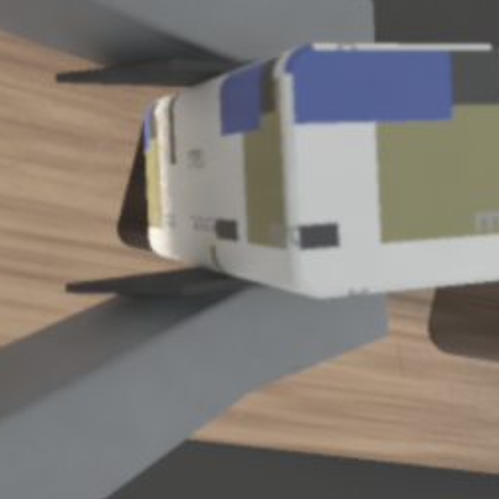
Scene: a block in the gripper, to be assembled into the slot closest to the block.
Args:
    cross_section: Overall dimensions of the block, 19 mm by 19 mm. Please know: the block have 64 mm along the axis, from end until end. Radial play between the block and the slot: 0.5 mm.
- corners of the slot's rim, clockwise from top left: (150, 93), (298, 130), (263, 272), (111, 244)
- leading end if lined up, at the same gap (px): (230, 191)
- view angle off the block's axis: 12.3 degrees
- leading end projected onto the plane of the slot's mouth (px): (205, 170)
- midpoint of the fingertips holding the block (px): (323, 170)
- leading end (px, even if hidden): (227, 175)
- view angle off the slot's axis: 12.2 degrees
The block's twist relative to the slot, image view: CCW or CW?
CCW
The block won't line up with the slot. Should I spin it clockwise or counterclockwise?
Spin it 15.5° clockwise.
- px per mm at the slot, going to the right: 7.7
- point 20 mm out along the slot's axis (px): (244, 195)
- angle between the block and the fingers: 59.1 degrees
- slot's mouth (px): (208, 185)
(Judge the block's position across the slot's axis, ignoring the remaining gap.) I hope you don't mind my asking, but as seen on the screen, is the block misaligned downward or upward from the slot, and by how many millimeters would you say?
Upward, 2.0 mm
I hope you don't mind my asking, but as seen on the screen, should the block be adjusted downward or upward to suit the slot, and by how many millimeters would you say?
Downward, 2.0 mm
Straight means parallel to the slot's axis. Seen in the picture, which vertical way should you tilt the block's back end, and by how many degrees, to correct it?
Down, 3.6°
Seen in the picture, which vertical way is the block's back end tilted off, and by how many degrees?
Up, 3.6°
